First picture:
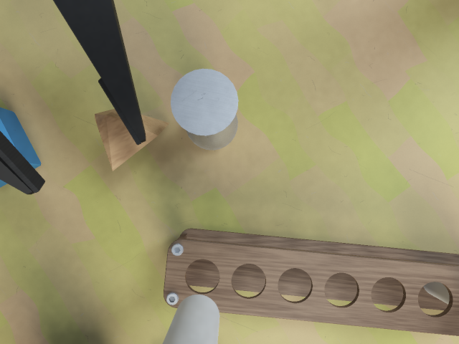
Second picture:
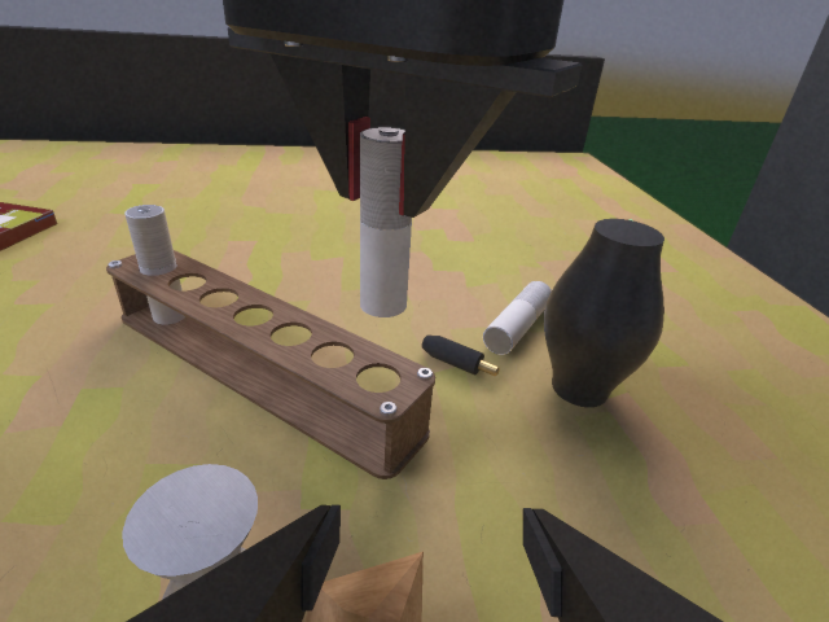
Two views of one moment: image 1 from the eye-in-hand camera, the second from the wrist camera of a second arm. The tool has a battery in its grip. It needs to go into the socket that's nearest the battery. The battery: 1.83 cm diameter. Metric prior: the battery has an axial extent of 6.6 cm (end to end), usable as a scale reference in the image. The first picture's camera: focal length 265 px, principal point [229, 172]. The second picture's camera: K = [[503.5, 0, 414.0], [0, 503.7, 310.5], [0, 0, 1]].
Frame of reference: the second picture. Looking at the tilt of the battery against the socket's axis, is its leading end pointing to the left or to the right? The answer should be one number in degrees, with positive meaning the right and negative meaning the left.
0

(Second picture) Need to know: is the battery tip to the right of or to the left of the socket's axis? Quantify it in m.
right, 0.001 m

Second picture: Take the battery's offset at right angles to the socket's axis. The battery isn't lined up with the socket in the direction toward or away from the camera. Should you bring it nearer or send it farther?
Nearer

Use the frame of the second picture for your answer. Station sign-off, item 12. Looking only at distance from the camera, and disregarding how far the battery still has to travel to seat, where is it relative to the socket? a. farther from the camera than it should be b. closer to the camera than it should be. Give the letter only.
a
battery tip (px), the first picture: [197, 316]
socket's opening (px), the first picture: [202, 276]
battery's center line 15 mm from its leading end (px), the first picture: [192, 337]
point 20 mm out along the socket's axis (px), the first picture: [197, 292]
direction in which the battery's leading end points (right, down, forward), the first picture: [0.01, 0.04, 1.00]
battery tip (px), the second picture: [383, 305]
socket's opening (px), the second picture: [378, 377]
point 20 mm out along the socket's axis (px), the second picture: [379, 338]
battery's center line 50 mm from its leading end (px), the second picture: [387, 179]
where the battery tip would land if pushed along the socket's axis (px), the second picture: [381, 369]
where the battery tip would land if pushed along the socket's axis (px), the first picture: [205, 285]

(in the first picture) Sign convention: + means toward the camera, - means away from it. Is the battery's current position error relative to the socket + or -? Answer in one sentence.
The error is -.
